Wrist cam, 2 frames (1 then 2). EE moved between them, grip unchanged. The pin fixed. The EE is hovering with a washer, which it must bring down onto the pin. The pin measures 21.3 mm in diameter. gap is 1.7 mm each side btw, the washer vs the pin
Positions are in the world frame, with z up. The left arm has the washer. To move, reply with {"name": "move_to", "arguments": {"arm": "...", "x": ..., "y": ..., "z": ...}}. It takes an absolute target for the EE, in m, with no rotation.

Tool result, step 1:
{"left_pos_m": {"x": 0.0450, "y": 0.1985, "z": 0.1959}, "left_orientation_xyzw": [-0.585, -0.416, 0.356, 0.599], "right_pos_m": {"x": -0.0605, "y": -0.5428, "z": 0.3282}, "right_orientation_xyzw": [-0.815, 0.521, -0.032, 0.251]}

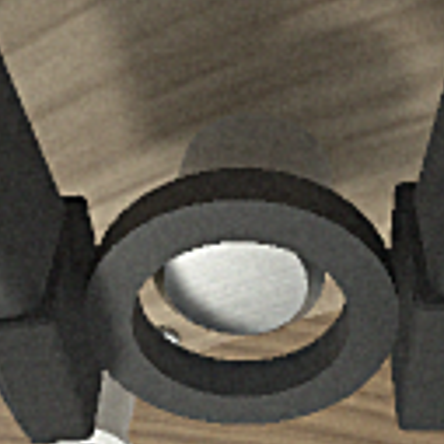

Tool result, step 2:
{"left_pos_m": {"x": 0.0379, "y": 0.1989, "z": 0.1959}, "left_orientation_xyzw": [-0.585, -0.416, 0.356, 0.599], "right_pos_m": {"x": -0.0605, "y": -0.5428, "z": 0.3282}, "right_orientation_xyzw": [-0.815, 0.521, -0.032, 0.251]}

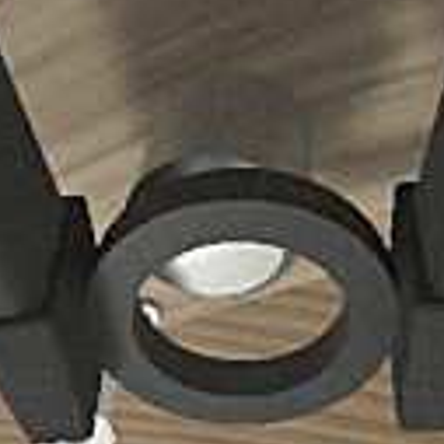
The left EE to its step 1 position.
{"name": "move_to", "arguments": {"arm": "left", "x": 0.0450, "y": 0.1985, "z": 0.1959}}

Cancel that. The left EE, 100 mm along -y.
{"name": "move_to", "arguments": {"arm": "left", "x": 0.0379, "y": 0.0989, "z": 0.1959}}

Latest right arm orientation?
[-0.815, 0.521, -0.032, 0.251]
